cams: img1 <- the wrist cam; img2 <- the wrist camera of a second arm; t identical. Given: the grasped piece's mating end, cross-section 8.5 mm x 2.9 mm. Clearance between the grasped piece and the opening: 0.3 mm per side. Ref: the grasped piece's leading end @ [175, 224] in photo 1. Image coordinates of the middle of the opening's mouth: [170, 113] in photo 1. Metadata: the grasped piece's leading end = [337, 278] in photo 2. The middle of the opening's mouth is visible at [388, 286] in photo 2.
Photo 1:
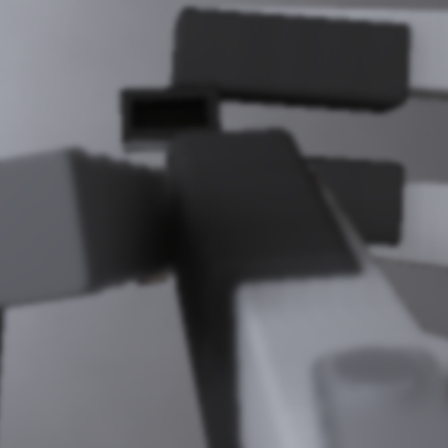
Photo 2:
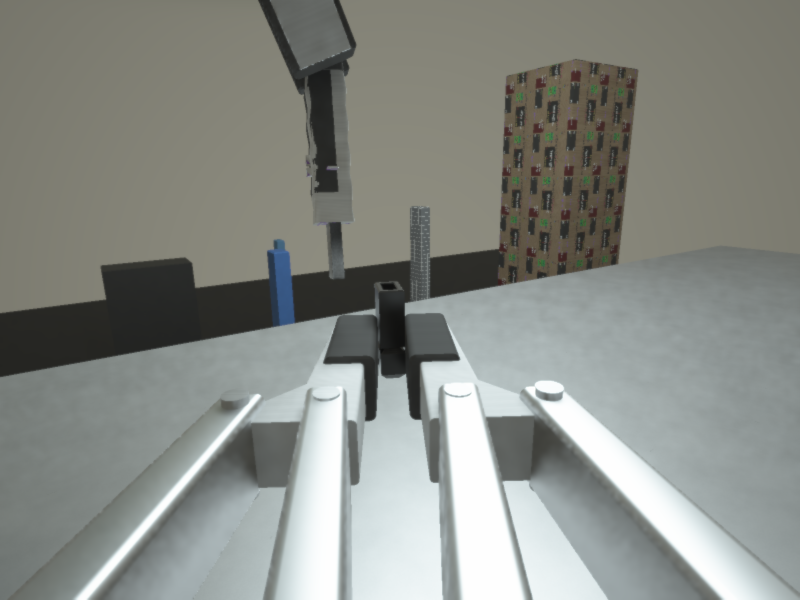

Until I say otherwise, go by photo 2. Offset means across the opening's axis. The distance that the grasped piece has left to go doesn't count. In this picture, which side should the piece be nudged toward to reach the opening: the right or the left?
It should be nudged toward the right.

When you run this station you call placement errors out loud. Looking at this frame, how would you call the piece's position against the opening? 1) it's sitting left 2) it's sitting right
1

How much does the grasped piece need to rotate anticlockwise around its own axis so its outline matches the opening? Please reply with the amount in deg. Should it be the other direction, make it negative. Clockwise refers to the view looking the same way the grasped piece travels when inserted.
-7

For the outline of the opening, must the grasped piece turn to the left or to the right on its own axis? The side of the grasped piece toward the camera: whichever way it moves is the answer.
Left

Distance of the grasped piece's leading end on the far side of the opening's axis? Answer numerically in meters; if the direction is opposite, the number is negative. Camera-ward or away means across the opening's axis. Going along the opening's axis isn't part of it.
-0.001

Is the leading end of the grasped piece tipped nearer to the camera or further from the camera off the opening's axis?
Nearer

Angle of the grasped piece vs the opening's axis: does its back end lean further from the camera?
Yes

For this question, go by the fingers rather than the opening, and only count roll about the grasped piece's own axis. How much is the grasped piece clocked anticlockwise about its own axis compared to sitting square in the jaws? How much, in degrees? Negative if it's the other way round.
+5
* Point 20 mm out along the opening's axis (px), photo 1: [173, 96]
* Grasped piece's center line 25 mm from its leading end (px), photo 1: [147, 225]
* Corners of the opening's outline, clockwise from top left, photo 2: [380, 282], [393, 282], [397, 289], [383, 290]
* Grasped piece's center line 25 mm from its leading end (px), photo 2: [330, 179]
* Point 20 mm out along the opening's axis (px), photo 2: [386, 208]
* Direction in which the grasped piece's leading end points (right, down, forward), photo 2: [0.05, 0.99, 0.10]
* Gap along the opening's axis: 0.003 m
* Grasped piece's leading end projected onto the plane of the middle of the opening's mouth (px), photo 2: [337, 288]
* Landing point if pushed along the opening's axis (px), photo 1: [175, 224]

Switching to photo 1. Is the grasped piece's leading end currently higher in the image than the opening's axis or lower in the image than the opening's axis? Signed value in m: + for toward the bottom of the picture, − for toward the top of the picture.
+0.013
